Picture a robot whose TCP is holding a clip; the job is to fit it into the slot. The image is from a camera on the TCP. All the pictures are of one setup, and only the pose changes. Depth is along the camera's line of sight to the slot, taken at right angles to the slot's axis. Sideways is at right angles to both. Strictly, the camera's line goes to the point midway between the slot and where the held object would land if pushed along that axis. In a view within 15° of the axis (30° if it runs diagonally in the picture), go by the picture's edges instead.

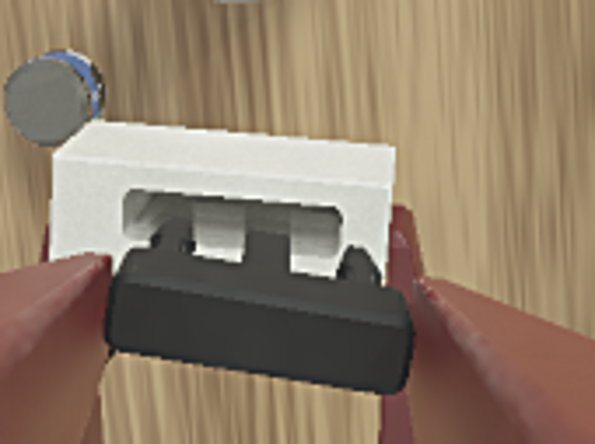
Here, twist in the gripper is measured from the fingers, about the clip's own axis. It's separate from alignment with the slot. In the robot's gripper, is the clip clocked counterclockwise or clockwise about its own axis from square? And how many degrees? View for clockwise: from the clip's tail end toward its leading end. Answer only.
5° clockwise
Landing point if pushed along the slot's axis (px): (273, 231)
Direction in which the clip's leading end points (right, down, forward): [0.01, -0.18, 0.98]

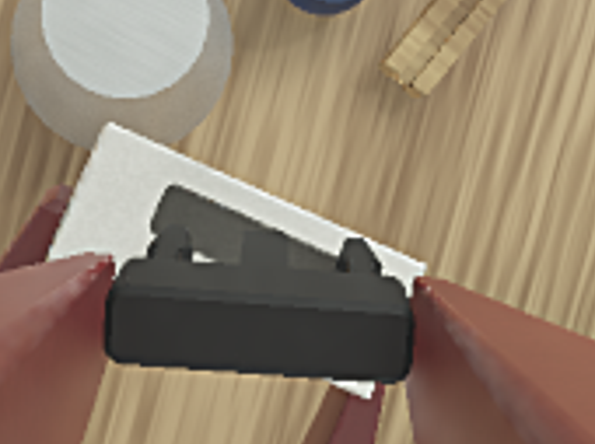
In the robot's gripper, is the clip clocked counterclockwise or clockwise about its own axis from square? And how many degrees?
0°
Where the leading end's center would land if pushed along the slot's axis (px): (260, 251)
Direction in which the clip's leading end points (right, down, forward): [0.01, -0.18, 0.98]

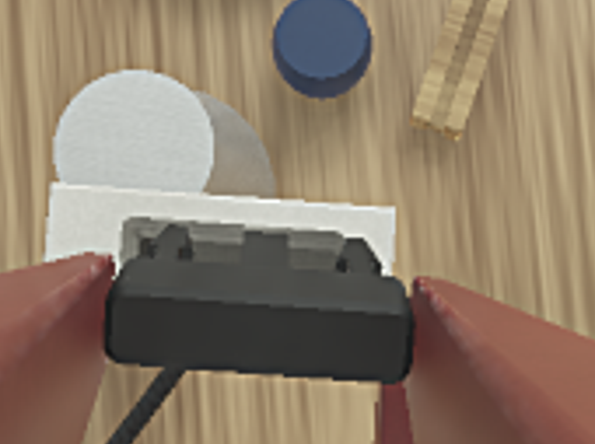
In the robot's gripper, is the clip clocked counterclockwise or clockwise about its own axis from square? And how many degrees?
0°
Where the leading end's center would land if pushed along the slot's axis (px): (265, 259)
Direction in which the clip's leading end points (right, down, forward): [0.01, -0.18, 0.98]

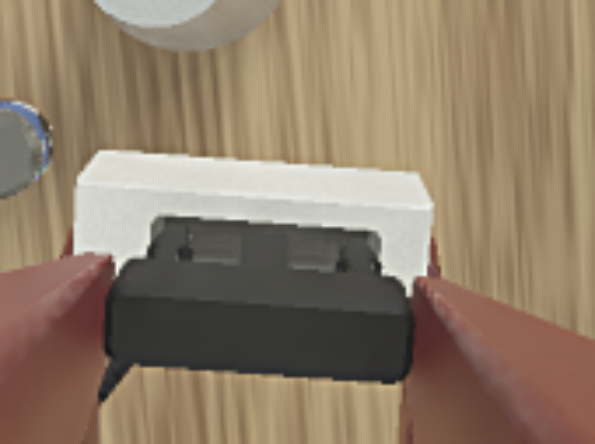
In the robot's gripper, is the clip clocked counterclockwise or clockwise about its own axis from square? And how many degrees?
0°
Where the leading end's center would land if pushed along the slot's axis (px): (265, 249)
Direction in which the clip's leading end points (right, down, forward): [0.01, -0.18, 0.98]

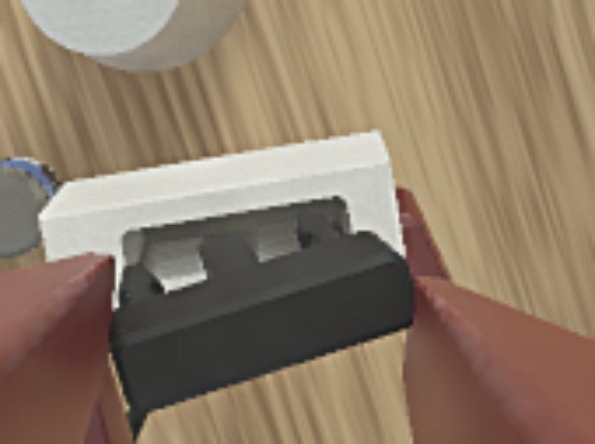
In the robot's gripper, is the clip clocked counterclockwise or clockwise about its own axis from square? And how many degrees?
20° counterclockwise
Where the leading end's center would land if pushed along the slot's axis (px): (225, 253)
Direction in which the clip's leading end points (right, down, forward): [-0.15, -0.16, 0.98]

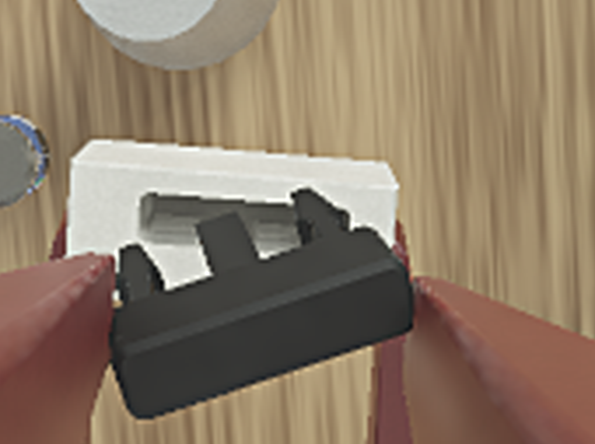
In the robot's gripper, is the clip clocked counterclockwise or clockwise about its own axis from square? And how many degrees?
21° counterclockwise
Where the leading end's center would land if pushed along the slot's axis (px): (227, 211)
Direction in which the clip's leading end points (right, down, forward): [-0.16, -0.25, 0.96]

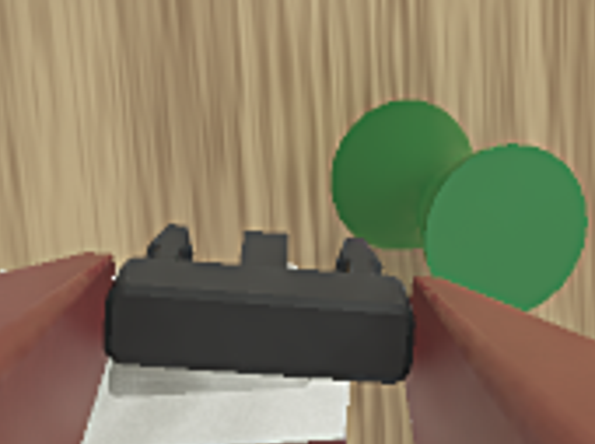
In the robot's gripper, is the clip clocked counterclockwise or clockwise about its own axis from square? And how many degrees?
0°
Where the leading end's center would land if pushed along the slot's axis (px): (228, 226)
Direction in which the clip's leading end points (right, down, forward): [0.01, -0.18, 0.98]

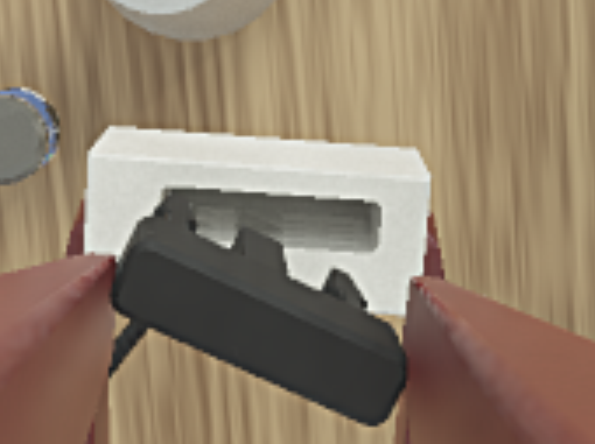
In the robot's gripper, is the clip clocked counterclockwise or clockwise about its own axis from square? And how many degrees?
22° clockwise
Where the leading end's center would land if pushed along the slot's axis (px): (253, 235)
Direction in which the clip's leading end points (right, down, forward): [-0.04, -0.18, 0.98]
